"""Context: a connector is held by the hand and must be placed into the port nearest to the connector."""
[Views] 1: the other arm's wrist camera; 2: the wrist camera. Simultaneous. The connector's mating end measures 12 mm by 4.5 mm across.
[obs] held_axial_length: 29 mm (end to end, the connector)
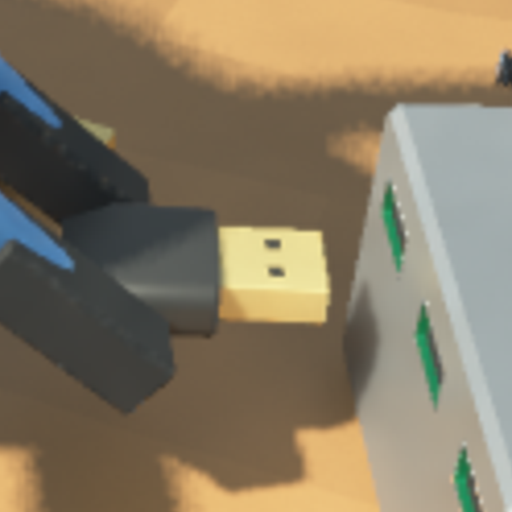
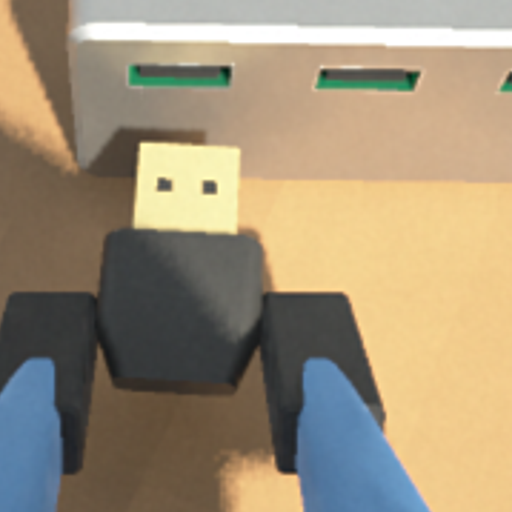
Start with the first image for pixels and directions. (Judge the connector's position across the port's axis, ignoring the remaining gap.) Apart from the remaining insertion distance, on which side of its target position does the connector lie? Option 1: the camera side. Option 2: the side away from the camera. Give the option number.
2

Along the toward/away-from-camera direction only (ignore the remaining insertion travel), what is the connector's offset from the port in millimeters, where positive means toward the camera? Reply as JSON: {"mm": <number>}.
{"mm": -2.3}

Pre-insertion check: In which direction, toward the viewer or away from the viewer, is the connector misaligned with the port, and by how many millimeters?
Away from the viewer, 2.3 mm

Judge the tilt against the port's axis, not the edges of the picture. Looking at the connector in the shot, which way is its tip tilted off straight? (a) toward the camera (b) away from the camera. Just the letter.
a

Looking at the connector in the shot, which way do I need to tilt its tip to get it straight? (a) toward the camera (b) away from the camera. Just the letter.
b

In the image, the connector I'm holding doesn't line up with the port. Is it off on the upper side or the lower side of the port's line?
lower

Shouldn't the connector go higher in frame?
Yes

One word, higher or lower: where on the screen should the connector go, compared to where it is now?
higher
